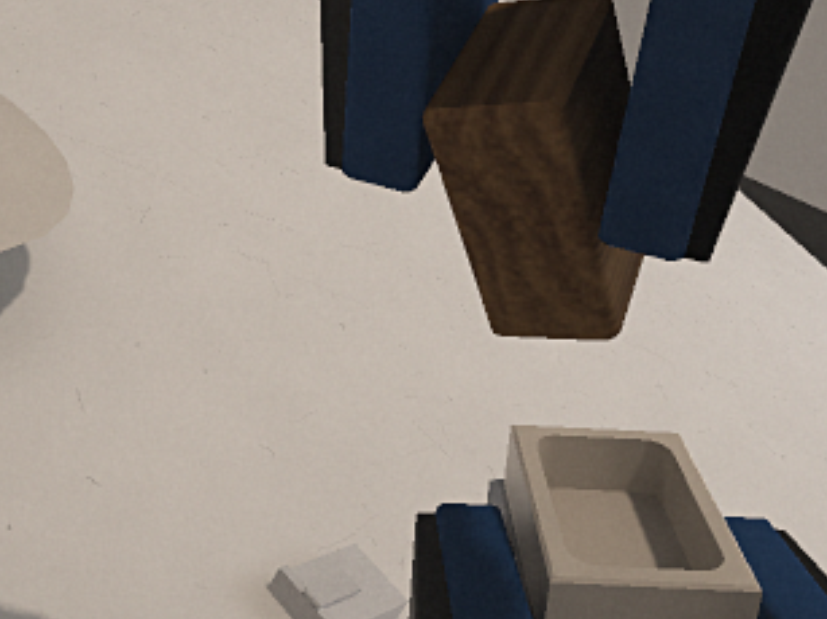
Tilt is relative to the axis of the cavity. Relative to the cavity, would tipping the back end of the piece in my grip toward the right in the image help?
Yes
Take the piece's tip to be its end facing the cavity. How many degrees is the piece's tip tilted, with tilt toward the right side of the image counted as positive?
16°
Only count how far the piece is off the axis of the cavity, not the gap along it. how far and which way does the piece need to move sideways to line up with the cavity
7.8 mm right
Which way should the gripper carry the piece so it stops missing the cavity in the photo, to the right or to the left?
It should carry it to the right.
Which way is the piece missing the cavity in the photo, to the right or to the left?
It's missing it to the left.
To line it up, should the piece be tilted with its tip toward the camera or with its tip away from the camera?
Tilt it 19° with its tip toward the camera.
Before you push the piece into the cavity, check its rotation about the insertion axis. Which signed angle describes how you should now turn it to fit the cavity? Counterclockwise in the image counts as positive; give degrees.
+25°
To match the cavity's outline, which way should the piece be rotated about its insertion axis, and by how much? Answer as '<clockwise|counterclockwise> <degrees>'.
counterclockwise 25
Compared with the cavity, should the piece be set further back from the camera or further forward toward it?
Further forward
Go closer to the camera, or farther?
Closer.
